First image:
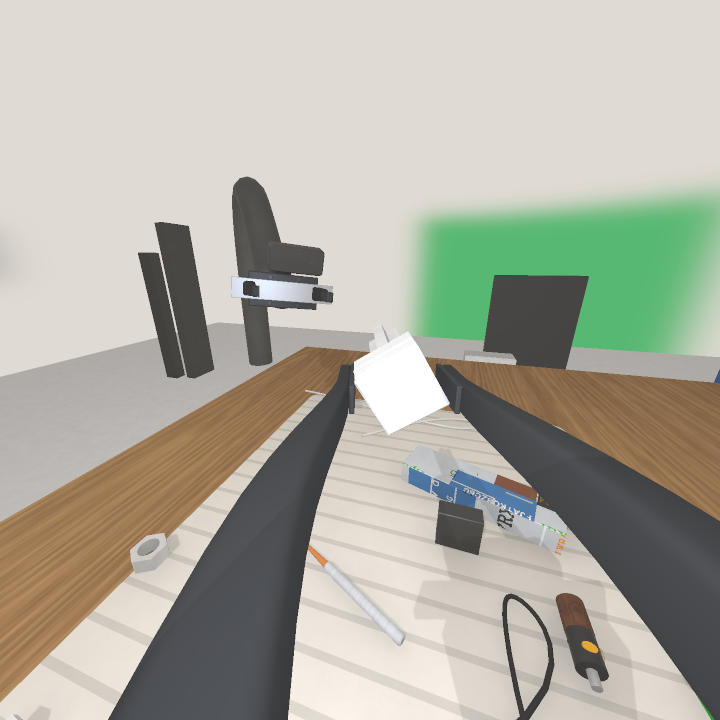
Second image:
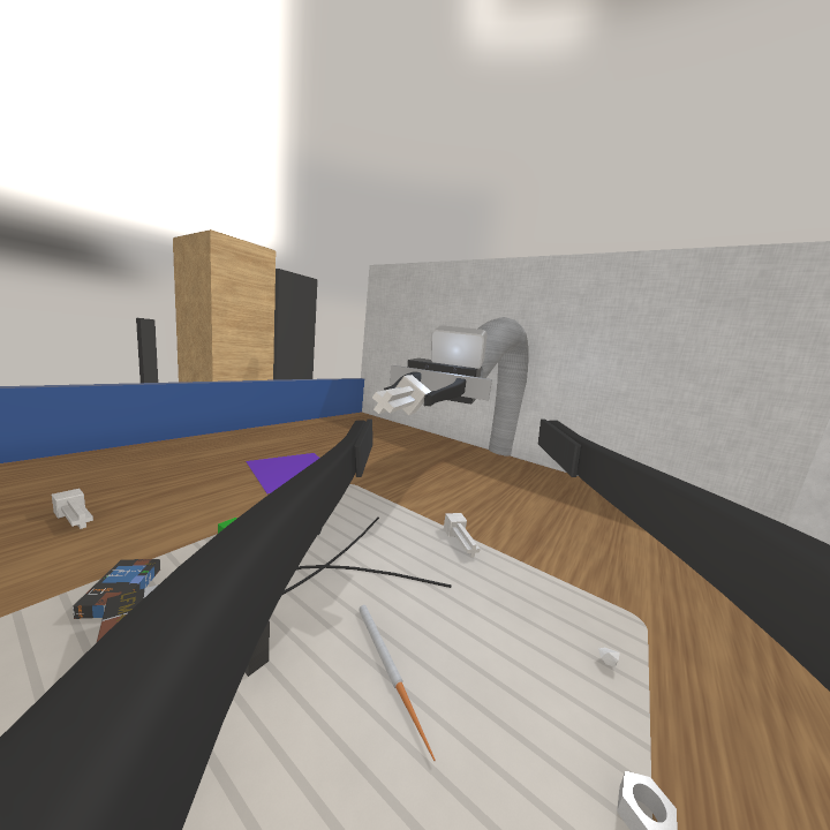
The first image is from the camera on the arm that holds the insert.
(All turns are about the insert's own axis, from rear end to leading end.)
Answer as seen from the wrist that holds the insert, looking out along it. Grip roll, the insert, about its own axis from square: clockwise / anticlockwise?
anticlockwise
